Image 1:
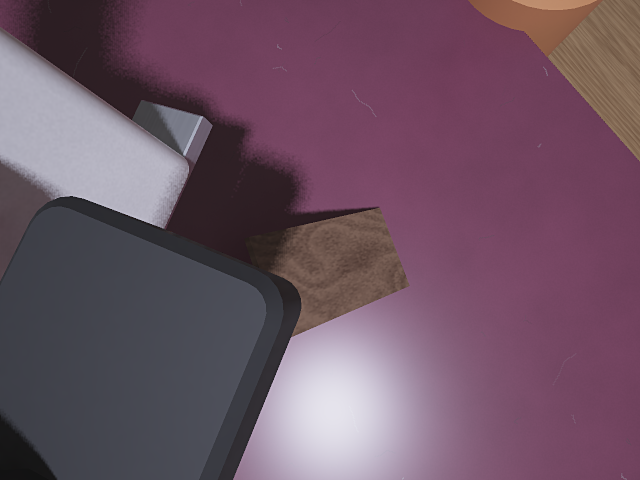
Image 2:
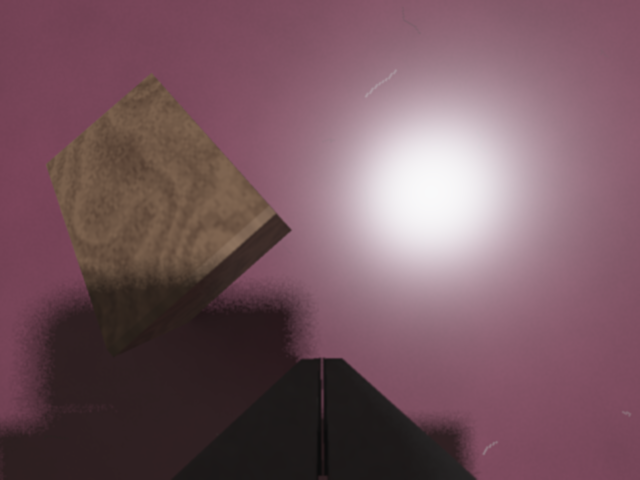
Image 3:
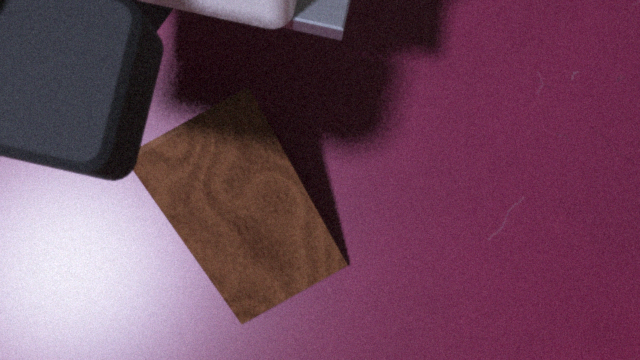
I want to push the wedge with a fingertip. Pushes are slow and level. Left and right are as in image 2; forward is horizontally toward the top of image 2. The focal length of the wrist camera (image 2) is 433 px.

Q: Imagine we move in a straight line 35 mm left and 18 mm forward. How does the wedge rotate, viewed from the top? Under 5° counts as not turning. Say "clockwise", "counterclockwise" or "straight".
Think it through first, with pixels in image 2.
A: The push goes from (322, 375) to (160, 293).
In image 2, it goes mostly left.
The center of mass is at (173, 215). Projected to the push's height, it's at (142, 205).
The push's line passes below the center of mass.
Pushing left, below the center of mass, turns it clockwise.
Answer: clockwise

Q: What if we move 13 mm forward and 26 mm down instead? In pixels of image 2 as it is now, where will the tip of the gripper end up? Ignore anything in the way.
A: (321, 302)
